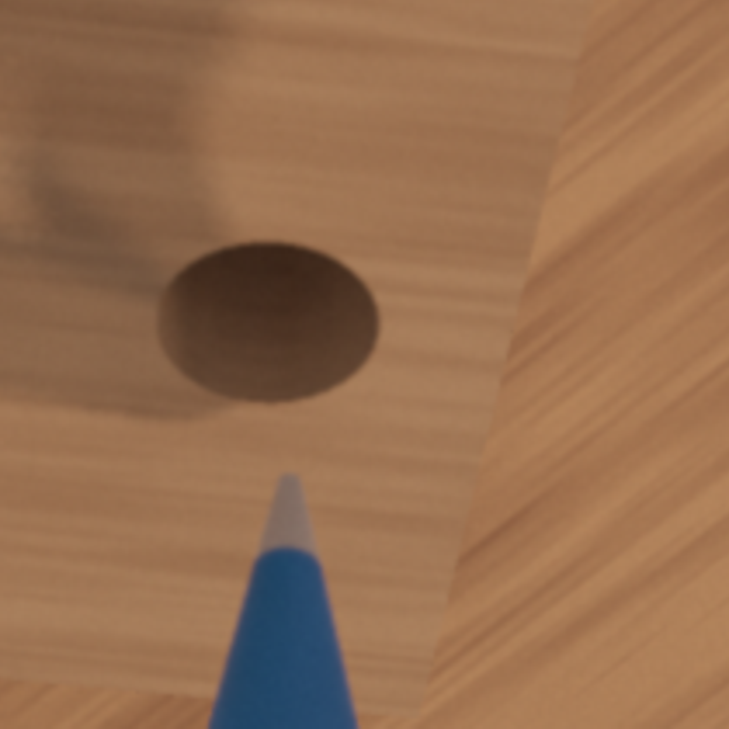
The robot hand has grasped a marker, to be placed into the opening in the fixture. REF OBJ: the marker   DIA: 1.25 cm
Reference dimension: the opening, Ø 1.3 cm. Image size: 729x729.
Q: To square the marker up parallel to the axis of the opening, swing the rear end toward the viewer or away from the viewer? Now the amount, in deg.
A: 1° toward
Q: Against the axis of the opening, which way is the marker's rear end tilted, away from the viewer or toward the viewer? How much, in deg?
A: 1° away
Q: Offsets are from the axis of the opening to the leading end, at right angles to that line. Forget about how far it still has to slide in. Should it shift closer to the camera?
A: Yes
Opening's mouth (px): (267, 324)
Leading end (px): (289, 480)
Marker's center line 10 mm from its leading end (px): (285, 652)
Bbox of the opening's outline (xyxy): [155, 241, 380, 403]
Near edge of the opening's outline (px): (267, 241)
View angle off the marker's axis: 53°
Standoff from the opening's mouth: 0.007 m
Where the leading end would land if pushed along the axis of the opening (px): (289, 372)
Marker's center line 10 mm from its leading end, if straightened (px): (289, 650)
